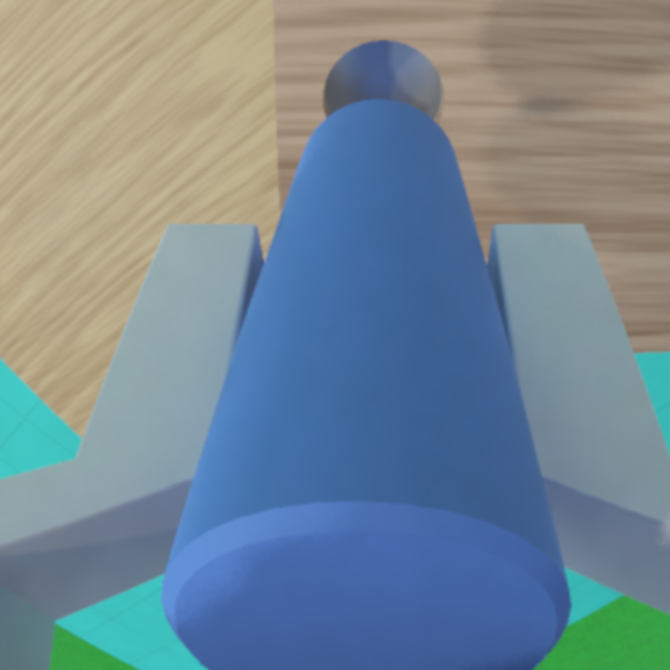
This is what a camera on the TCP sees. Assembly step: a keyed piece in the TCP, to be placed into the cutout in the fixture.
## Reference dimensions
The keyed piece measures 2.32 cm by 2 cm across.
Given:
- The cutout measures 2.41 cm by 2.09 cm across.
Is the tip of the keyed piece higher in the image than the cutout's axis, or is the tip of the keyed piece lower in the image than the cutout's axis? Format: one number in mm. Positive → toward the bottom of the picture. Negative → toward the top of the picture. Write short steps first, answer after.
Tip at (379, 173), cutout at (383, 100)
Gap along the axis ≈ 32.0 mm
Pushed straight in, it lands at (381, 109)
Its miss has a component of 9.1 px toward the bottom of the picture
Scale that way ≈ 5.63 px/mm
Offset = 9.1 / 5.63 = 1.6 mm
So: 1.6
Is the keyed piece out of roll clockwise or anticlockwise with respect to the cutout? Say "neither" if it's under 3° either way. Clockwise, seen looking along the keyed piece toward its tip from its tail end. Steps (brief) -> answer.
Across its tip, its midline runs from (308, 173) to (450, 173)
Matched to the cutout, that would run from (308, 172) to (450, 175)
So it's rolled about 1° anticlockwise
So: neither
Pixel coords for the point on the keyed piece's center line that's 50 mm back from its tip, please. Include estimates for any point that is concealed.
(370, 450)
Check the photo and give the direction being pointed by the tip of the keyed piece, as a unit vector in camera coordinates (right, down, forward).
[0.00, -0.39, 0.92]
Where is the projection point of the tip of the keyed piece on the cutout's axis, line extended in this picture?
(382, 161)
